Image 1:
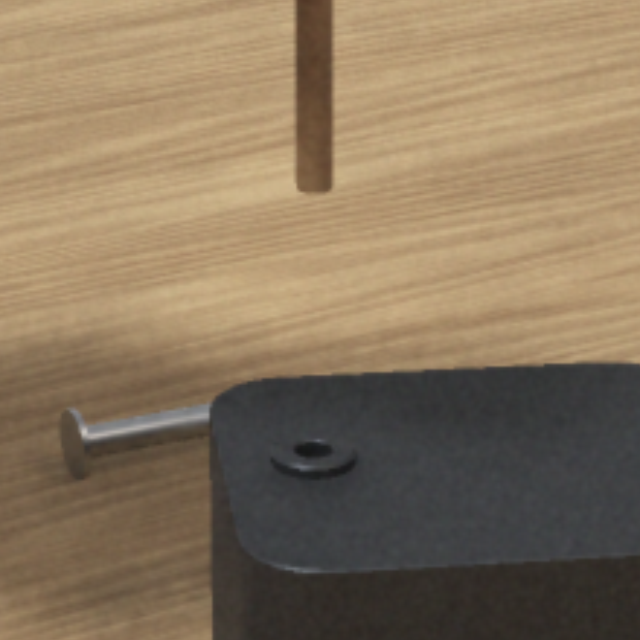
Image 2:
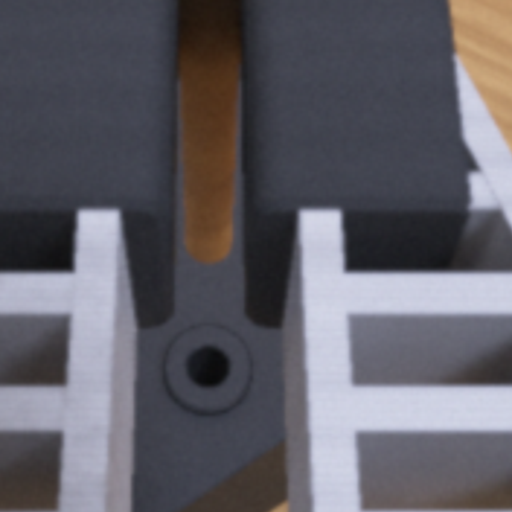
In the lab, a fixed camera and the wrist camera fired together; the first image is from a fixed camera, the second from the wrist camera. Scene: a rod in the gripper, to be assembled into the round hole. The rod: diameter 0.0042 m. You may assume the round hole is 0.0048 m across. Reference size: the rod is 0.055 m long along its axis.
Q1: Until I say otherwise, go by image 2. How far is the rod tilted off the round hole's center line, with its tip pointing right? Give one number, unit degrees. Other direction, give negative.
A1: 0
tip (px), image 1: (314, 187)
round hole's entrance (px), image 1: (313, 448)
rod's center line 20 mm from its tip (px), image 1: (314, 22)
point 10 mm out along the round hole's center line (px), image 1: (314, 373)
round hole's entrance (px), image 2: (208, 365)
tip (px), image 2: (208, 241)
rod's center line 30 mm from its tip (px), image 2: (209, 64)
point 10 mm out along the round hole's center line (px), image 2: (207, 334)
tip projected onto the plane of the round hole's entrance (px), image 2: (208, 365)
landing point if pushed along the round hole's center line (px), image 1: (313, 449)
